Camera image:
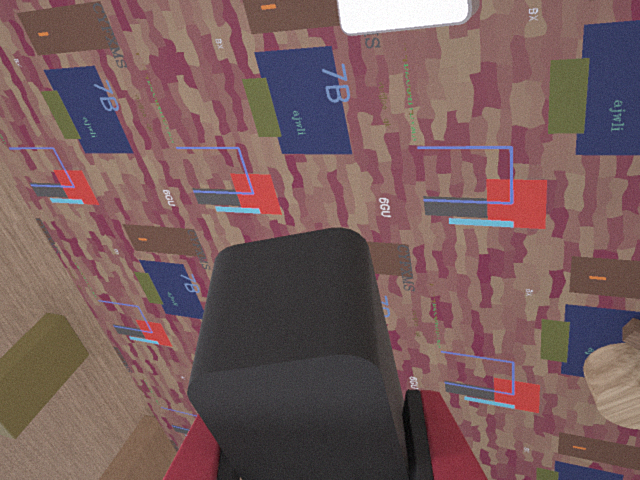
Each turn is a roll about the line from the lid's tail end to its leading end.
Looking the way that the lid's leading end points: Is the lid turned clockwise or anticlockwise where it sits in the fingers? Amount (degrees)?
13° anticlockwise
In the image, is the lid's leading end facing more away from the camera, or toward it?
away
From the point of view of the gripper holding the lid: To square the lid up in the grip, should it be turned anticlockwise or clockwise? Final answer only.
clockwise
